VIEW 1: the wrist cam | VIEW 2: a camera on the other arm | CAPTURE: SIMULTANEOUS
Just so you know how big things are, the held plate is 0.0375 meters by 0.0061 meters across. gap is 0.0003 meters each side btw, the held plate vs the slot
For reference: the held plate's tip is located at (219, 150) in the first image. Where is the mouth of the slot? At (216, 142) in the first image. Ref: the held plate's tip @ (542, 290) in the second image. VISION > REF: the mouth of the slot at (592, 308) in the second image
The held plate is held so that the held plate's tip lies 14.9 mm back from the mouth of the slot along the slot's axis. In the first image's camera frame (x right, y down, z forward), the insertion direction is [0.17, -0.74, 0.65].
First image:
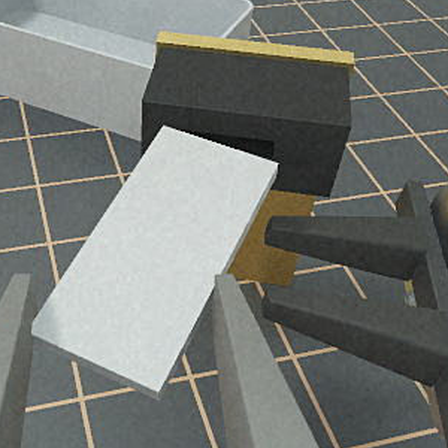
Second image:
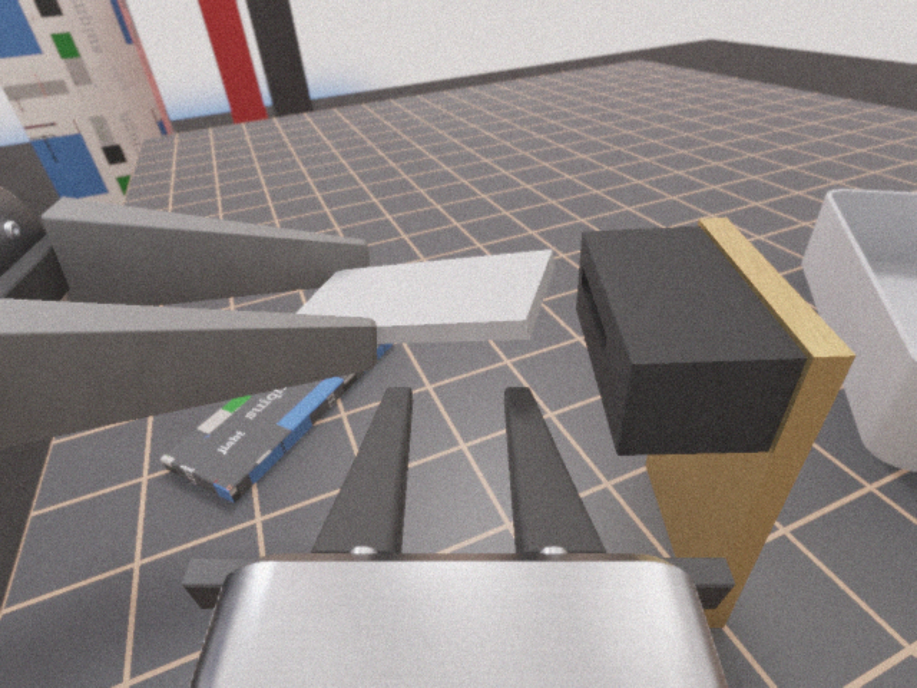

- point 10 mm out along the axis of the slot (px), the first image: (212, 160)
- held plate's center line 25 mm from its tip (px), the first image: (184, 209)
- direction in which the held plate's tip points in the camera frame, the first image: [0.45, -0.78, 0.43]
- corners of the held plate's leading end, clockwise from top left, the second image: (552, 249), (555, 267), (529, 339), (525, 319)
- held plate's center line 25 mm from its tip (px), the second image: (459, 296)
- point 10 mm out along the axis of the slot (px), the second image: (557, 309)
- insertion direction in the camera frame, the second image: [1.00, -0.04, -0.06]
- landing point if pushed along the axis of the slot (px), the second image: (596, 288)
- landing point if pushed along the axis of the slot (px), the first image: (224, 123)

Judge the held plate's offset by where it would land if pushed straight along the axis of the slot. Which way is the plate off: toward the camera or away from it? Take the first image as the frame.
Toward the camera, 7.7 mm.

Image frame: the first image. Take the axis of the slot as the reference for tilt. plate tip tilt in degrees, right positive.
16

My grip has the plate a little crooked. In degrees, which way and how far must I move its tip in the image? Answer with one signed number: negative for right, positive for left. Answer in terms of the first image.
16°

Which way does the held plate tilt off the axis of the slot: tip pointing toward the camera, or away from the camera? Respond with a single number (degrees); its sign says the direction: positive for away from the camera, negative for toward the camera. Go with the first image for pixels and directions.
-13

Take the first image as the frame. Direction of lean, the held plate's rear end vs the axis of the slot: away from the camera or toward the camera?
away
